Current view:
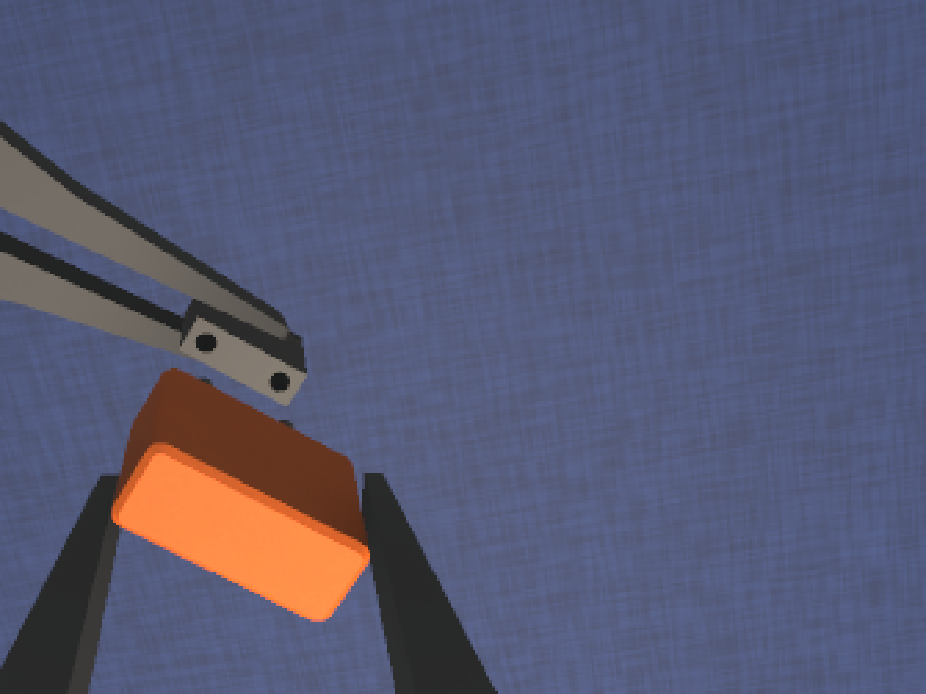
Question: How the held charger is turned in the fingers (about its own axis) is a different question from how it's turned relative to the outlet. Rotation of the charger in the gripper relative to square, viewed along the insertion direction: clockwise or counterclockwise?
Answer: Clockwise

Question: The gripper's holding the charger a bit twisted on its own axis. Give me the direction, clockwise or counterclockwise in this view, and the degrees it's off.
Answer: Clockwise, 30.1°
